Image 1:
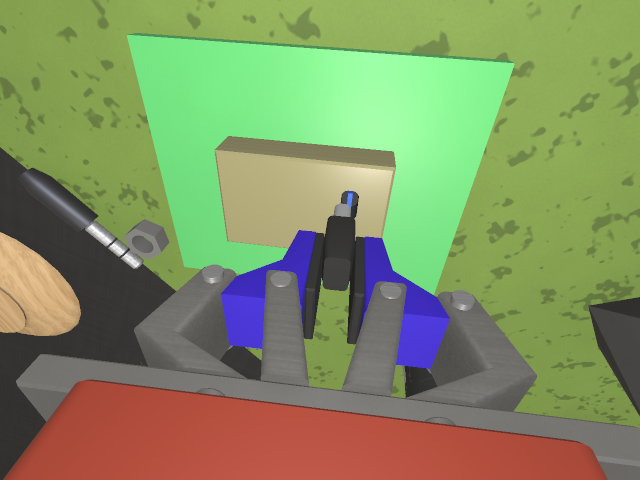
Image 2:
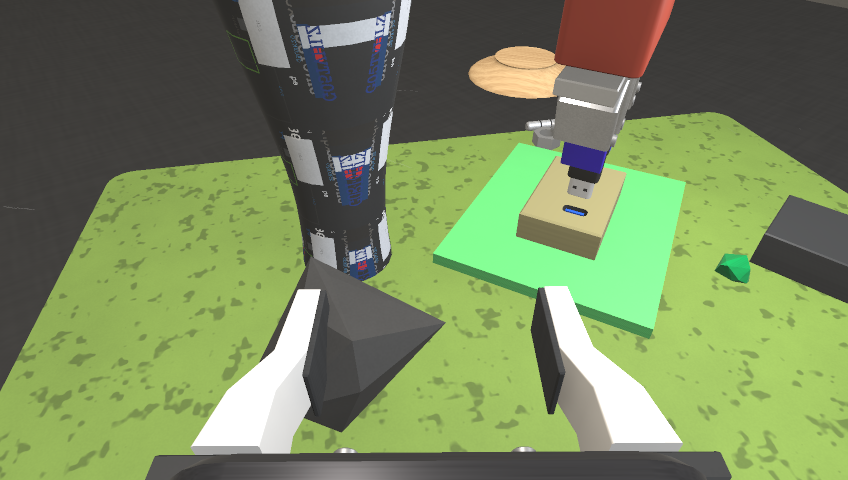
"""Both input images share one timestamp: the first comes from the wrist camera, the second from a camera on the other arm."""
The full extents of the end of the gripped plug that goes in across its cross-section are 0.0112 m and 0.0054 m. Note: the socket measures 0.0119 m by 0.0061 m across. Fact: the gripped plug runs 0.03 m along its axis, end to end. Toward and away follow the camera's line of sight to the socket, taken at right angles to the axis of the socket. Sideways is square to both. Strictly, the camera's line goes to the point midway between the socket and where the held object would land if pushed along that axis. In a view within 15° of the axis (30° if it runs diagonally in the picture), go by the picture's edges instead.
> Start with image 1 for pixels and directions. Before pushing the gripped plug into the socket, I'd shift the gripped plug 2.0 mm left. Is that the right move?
Not yet. That move goes the wrong way. Shift the gripped plug 2.0 mm right. Then guide it straight in.
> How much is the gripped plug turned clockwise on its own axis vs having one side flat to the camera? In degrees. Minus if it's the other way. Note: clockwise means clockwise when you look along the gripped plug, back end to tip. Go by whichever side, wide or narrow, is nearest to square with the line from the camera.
0
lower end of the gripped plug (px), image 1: (341, 218)
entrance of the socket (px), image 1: (349, 205)
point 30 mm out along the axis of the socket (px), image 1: (343, 258)
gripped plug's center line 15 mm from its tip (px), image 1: (339, 243)
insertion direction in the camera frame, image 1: [0.12, -0.58, 0.80]
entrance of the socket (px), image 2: (574, 210)
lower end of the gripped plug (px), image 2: (579, 193)
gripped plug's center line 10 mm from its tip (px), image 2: (583, 176)
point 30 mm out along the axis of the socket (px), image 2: (587, 156)
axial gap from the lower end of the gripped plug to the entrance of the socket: 8.4 mm
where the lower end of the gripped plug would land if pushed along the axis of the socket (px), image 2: (575, 208)
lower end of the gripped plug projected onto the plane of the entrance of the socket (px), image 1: (343, 205)
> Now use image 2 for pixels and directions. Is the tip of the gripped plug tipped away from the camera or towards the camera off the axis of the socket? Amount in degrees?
away, 1°
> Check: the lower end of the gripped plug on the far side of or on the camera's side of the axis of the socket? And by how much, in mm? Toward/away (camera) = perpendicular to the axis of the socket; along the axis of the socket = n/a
far side, 2.0 mm
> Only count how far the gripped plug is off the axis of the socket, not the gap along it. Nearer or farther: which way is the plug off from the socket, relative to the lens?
Farther
